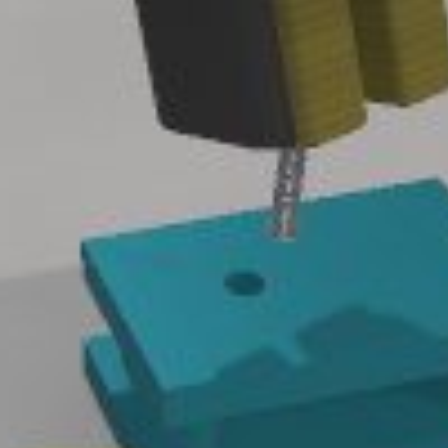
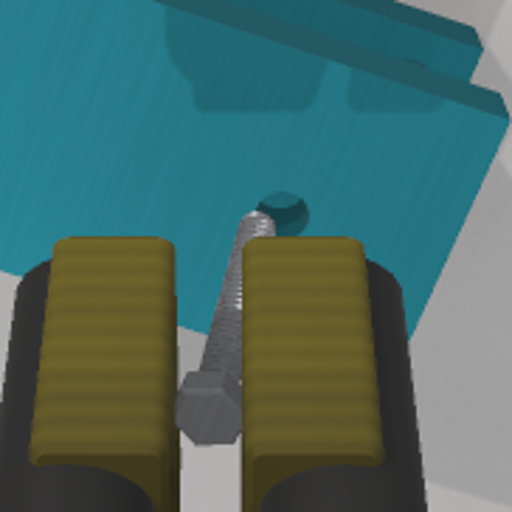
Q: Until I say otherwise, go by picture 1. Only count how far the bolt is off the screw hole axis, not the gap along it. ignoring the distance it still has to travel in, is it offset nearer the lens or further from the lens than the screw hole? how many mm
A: nearer the lens, 1 mm
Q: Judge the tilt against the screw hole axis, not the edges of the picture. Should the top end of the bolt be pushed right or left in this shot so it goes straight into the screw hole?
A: Left.
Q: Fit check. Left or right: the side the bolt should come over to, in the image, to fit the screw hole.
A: Left
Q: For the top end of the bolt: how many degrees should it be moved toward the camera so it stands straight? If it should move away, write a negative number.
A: +10°
